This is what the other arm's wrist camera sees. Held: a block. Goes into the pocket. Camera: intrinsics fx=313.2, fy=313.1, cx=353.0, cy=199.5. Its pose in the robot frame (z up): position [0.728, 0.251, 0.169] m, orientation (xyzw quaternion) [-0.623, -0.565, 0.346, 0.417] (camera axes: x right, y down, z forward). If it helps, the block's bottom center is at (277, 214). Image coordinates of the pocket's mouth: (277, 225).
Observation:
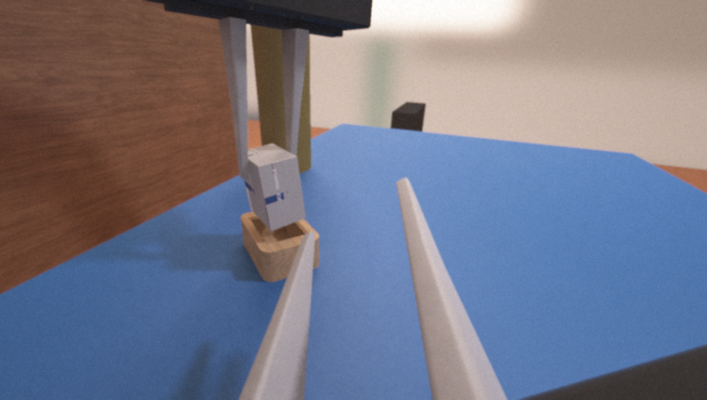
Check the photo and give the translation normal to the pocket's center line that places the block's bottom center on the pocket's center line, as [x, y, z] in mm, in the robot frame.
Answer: [-2.3, -1.2, 0.0]
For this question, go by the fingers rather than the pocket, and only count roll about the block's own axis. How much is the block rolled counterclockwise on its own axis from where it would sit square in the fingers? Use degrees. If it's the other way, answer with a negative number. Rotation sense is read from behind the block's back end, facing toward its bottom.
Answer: 0
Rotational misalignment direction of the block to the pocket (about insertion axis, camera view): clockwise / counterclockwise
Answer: counterclockwise
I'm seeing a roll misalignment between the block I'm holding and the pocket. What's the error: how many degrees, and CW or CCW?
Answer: 4° CCW
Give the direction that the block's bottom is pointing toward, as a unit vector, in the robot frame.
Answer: [-0.04, 0.10, -0.99]
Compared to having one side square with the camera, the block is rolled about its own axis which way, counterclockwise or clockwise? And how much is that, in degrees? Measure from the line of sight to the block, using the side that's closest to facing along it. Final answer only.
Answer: Counterclockwise, 19°
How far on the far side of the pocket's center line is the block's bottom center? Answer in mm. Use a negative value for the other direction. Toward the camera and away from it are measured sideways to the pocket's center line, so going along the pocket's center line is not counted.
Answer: -2.4
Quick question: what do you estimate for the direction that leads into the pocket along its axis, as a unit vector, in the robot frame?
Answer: [0.00, 0.00, -1.00]
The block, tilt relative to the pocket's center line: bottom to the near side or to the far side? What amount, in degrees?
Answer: Far side, 2°
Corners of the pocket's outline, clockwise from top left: (250, 218), (285, 210), (306, 233), (267, 243)
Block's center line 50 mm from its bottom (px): (267, 160)
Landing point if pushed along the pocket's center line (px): (278, 226)
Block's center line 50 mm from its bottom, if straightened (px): (273, 159)
